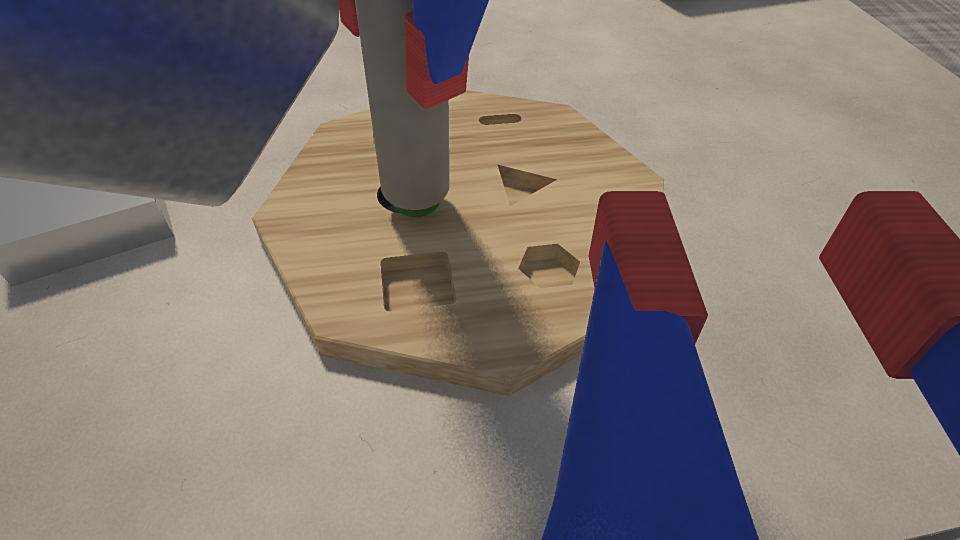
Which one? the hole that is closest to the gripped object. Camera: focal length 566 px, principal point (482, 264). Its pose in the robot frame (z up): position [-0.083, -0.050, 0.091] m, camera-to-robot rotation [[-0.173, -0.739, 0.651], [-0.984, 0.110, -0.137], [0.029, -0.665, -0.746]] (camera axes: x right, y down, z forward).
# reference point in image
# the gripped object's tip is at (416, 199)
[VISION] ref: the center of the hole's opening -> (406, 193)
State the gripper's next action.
Swing the gripped object's rear end 5° to the far side, pivoting on its tip. Shift the gripped object 3 mm left and 6 mm to the far side. Then push it straight in.
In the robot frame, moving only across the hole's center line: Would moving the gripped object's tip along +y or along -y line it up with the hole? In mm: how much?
+y, 3 mm
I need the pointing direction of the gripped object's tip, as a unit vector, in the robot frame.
[0.09, 0.00, -1.00]
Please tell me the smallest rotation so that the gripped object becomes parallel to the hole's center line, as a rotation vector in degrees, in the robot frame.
[0, 5, 0]
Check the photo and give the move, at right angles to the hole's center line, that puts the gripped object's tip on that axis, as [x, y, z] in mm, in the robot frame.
[6.3, 3.1, 0.0]
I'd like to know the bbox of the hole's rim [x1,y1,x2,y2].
[378, 176, 433, 212]
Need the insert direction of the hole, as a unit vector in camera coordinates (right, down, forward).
[-0.03, 0.66, 0.75]
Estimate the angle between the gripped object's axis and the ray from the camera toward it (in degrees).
43°
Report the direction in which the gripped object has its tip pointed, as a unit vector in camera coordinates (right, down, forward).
[-0.04, 0.60, 0.80]
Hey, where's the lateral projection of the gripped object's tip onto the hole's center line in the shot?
(405, 188)
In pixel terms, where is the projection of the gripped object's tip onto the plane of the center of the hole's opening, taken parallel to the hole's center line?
(416, 204)
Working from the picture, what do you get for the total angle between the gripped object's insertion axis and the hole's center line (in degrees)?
5°
